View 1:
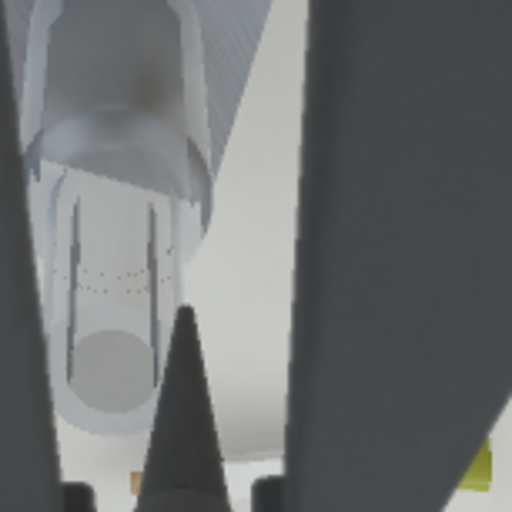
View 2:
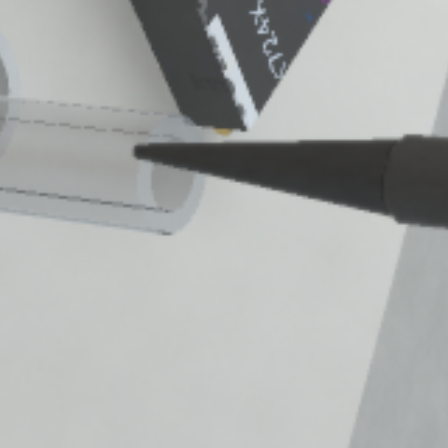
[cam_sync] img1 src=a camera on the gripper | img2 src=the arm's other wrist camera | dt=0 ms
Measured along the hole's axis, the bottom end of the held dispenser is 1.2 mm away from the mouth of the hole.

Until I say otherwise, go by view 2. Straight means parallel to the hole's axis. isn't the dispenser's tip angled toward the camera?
yes
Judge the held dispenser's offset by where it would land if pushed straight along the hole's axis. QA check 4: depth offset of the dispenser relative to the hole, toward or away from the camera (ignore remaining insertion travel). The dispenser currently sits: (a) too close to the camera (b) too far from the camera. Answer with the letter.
a
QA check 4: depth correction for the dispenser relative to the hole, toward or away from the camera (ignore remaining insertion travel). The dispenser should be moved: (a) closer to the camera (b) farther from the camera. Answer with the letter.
b
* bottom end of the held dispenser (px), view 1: (185, 312)
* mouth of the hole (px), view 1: (112, 372)
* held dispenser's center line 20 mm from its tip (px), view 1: (184, 437)
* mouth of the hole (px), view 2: (173, 174)
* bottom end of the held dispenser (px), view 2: (136, 151)
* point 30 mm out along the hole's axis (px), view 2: (391, 200)
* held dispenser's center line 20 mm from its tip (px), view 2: (292, 167)
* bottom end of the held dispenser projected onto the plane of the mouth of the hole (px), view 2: (128, 150)
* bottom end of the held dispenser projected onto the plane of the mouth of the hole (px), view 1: (185, 305)
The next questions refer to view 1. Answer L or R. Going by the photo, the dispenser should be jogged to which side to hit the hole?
L
